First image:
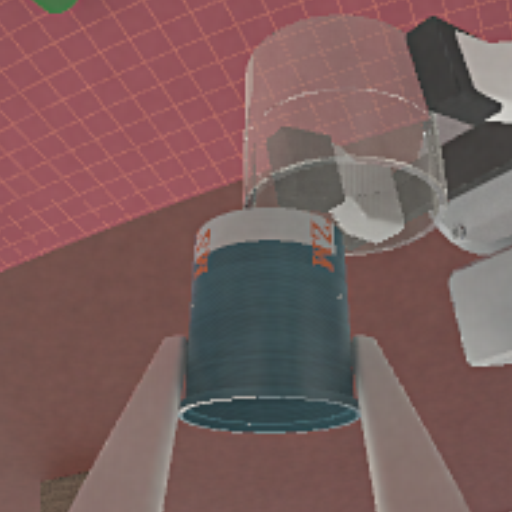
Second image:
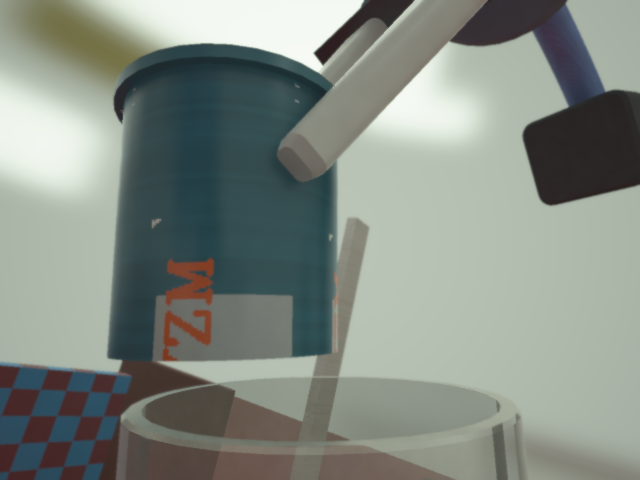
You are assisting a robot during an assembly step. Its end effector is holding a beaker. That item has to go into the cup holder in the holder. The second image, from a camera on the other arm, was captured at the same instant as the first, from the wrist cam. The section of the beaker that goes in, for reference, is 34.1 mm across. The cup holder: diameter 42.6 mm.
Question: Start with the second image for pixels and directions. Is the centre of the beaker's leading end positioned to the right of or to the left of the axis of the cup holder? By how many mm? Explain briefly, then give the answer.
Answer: Leading end at [228, 352], cup holder at [321, 396]
Gap along the axis ≈ 5.1 mm
Pushed straight in, it lands at [227, 386]
Its miss has a component of 92.9 px to the left
Scale that way ≈ 7.12 px/mm
Offset = 92.9 / 7.12 = 13.0 mm
=> left, 13.0 mm
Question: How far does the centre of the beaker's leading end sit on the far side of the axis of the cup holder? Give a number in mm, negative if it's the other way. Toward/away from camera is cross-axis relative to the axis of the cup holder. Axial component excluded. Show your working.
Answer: The second image: leading end at [228, 352], cup holder at [321, 396]
The first image: leading end at [269, 243], cup holder at [345, 213]
Let g be the gap along the axis, d the offset away from the second image's camera, and s the offset to the right in the second image
s ≈ -13.1 mm
In the second image it looks 6.7 mm out along the axis: 0.99 g + 0.15 d + 0.02 s = 6.7
In the first image it looks -17.8 mm across the axis (right is positive): -0.81 d + 0.59 s = -17.8
Solving: g = 5.1 mm, d = 12.4 mm
=> 12.4
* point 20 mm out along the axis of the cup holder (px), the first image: [349, 295]
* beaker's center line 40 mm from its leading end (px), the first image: [269, 415]
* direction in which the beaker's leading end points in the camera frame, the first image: [0.00, -0.96, 0.29]
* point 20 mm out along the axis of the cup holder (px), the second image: [319, 244]
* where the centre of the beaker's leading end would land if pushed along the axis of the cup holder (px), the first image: [269, 223]
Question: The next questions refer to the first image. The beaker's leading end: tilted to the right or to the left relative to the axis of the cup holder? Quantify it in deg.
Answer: 0 degrees
